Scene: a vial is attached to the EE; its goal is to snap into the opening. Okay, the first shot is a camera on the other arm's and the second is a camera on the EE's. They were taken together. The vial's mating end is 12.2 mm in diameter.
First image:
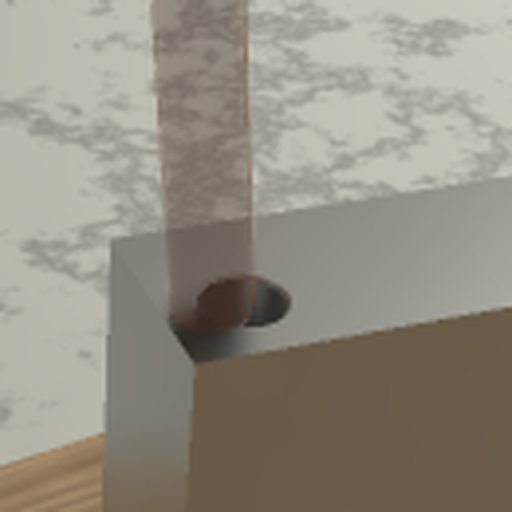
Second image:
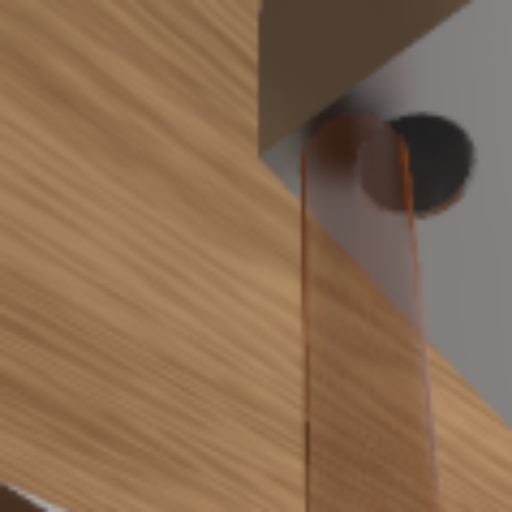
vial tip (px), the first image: x=212, y=312
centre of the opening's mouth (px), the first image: x=242, y=300
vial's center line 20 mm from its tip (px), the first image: x=207, y=187
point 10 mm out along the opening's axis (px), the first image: x=247, y=241
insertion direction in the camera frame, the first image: [-0.03, 0.86, 0.51]
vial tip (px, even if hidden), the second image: x=353, y=161
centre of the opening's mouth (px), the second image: x=414, y=169
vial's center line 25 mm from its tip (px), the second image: x=361, y=306
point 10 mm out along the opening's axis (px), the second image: x=419, y=230
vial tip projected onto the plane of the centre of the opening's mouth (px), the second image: x=353, y=150
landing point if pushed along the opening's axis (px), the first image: x=212, y=322
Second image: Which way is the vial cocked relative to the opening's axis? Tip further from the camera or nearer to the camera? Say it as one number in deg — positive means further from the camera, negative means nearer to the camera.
5.6
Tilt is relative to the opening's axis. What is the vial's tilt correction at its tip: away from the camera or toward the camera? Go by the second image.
The tip needs 5.6° toward the camera.
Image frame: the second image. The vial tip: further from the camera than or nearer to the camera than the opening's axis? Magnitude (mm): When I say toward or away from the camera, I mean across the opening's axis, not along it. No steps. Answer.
nearer, 3.4 mm
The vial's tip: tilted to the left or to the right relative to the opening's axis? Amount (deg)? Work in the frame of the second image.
left, 0.5°
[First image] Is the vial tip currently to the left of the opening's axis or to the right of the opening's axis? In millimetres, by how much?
left, 4.1 mm
